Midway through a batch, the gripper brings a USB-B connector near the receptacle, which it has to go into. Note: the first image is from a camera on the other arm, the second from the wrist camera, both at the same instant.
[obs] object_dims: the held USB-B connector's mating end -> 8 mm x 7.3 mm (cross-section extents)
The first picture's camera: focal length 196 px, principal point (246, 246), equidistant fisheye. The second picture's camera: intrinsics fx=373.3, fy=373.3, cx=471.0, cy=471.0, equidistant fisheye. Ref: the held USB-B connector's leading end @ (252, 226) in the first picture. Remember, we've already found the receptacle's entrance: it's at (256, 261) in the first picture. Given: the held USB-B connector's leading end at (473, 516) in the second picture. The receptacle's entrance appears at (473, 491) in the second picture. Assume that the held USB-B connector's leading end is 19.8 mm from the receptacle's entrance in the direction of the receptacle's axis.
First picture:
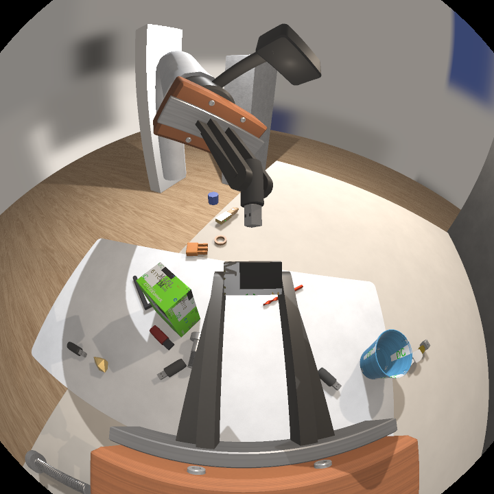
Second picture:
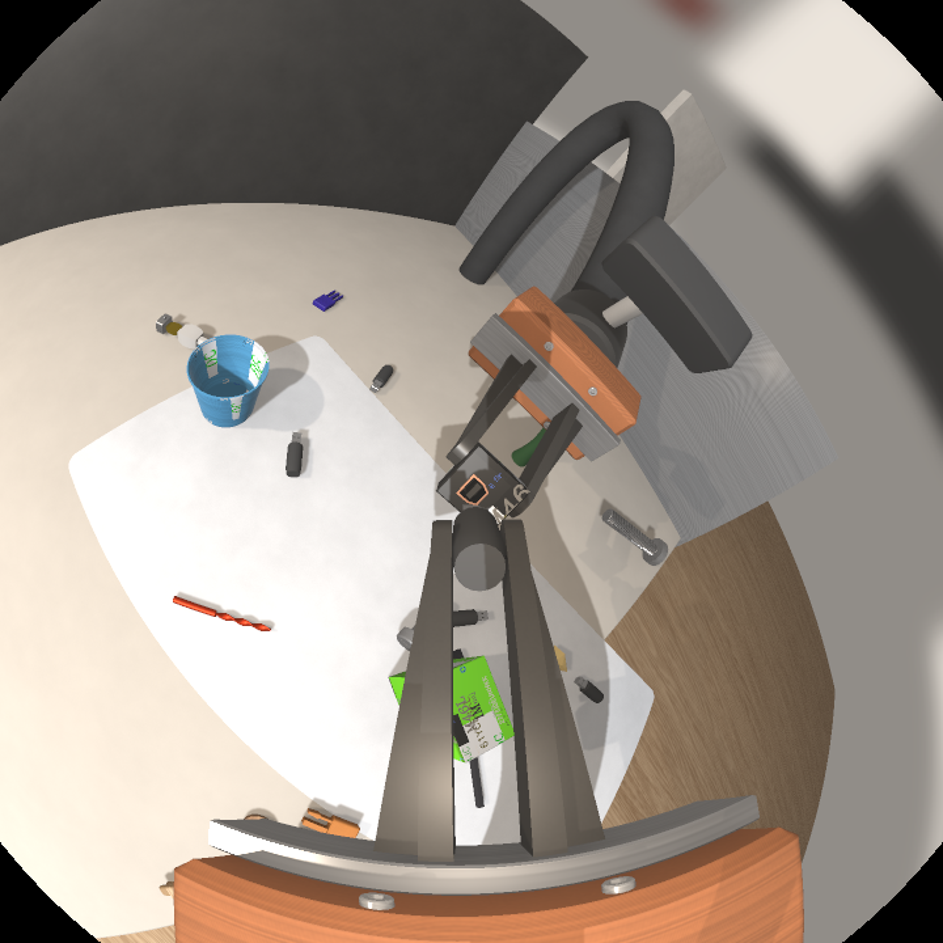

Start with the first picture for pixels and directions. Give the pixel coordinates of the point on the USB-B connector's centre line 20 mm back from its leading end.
(252, 192)
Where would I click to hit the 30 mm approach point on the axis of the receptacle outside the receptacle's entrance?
(256, 207)
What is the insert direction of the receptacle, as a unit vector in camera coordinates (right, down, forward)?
[0.01, 1.00, -0.07]
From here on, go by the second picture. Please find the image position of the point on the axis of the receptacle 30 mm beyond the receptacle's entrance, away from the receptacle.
(477, 514)
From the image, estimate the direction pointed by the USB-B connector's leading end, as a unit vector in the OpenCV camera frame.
[-0.03, -0.18, 0.98]
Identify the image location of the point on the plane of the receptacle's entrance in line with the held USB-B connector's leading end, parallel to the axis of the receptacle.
(471, 500)
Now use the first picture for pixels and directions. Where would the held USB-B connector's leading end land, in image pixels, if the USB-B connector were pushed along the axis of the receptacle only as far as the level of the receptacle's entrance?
(252, 261)
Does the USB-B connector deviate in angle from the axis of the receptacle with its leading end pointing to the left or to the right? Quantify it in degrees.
0°
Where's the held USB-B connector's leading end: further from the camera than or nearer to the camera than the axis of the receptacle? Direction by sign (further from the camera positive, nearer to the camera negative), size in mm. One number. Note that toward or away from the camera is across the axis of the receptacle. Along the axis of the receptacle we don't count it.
+3
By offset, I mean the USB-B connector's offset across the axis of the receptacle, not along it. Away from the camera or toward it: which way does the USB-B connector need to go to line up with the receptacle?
toward
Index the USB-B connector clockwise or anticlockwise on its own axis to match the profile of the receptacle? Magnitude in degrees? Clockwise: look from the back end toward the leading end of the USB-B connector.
43° clockwise
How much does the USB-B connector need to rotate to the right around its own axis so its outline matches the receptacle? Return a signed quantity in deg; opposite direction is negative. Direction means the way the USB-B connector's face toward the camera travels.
-43
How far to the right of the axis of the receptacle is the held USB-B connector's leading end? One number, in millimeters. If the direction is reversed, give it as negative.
-2
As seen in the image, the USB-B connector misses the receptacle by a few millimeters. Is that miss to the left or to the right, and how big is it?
To the left, 2 mm
